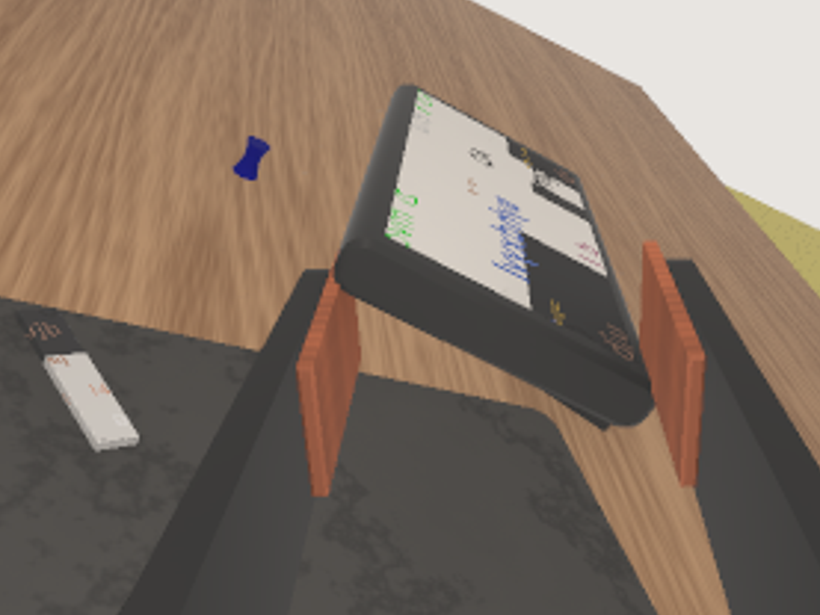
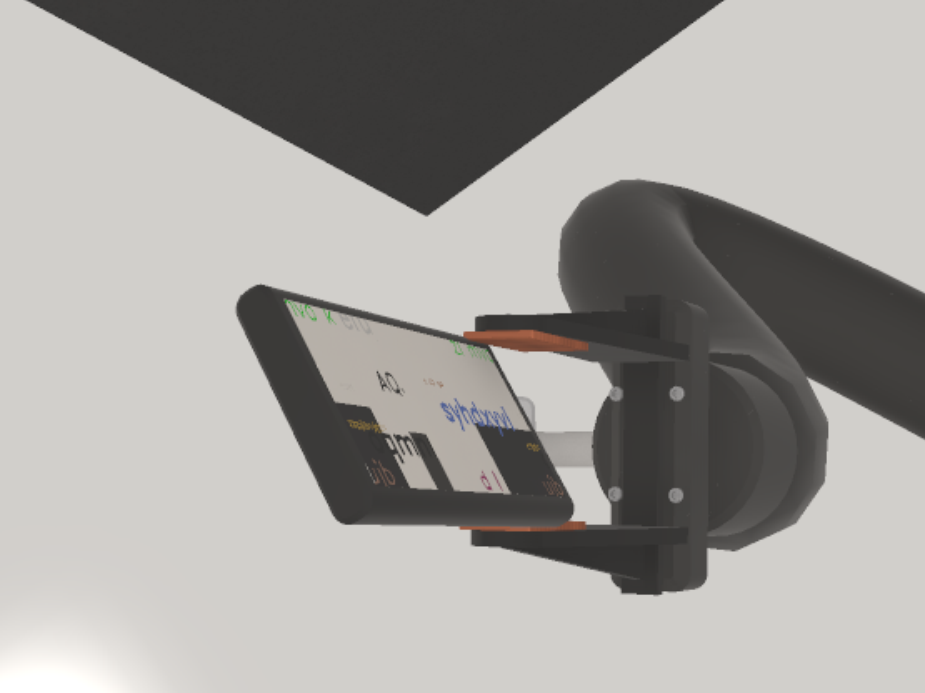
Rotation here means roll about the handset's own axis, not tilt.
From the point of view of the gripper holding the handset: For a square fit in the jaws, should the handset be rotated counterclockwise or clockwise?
Counterclockwise
